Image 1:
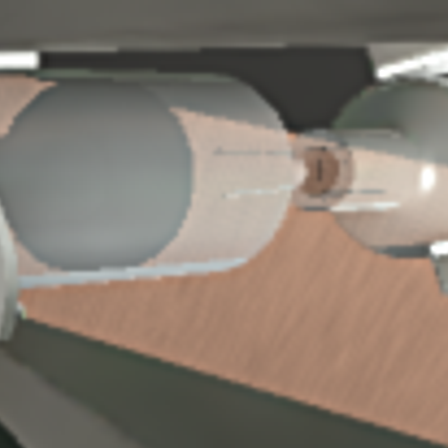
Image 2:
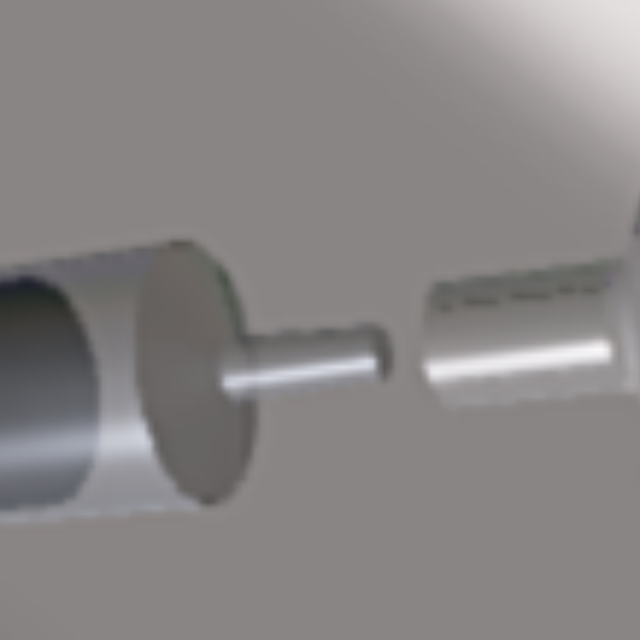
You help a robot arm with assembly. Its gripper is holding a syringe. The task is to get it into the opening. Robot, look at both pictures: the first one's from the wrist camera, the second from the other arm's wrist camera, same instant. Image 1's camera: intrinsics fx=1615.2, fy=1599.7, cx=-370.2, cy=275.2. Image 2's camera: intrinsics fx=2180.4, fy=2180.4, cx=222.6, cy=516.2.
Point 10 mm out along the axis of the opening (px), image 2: (321, 359)
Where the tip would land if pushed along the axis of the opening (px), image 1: (315, 170)
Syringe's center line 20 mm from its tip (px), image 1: (173, 174)
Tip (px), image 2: (382, 351)
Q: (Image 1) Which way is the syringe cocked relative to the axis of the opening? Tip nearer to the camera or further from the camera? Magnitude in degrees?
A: 0 degrees
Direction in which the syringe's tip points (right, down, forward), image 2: [0.89, -0.07, -0.45]
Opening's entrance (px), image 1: (315, 170)
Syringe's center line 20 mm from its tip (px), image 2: (146, 379)
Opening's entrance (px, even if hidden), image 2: (446, 344)
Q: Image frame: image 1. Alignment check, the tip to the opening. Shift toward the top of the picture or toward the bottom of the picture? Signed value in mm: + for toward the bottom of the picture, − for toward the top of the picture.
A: 0.0
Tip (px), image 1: (288, 171)
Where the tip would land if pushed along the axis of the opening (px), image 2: (446, 344)
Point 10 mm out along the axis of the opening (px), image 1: (261, 172)
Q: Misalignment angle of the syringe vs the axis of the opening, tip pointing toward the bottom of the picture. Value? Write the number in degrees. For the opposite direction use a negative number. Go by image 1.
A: 0
